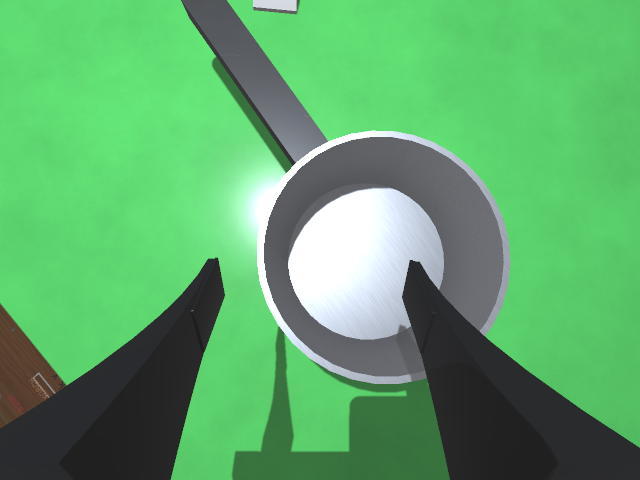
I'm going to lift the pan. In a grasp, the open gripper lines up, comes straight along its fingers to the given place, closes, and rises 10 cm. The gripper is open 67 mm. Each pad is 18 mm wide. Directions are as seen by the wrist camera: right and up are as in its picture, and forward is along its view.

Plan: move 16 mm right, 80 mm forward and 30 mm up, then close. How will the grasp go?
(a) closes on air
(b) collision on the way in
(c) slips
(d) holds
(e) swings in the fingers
b

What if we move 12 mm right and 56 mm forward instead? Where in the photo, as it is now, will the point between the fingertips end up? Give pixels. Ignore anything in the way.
[338, 264]

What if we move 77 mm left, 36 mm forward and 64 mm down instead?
[154, 403]

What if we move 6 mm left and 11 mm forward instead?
[300, 274]

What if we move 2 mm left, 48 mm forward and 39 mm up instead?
[311, 191]
